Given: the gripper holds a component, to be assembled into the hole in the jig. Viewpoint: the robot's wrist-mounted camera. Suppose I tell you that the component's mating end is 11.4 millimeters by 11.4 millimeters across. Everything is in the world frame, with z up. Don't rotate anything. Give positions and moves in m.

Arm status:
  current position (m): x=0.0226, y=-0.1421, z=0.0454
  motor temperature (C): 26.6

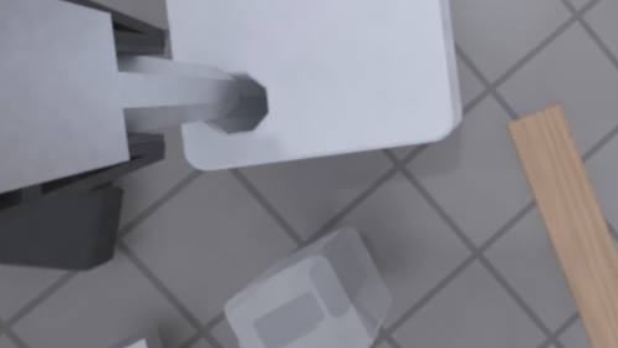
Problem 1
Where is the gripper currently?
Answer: x=0.0226, y=-0.1421, z=0.0454
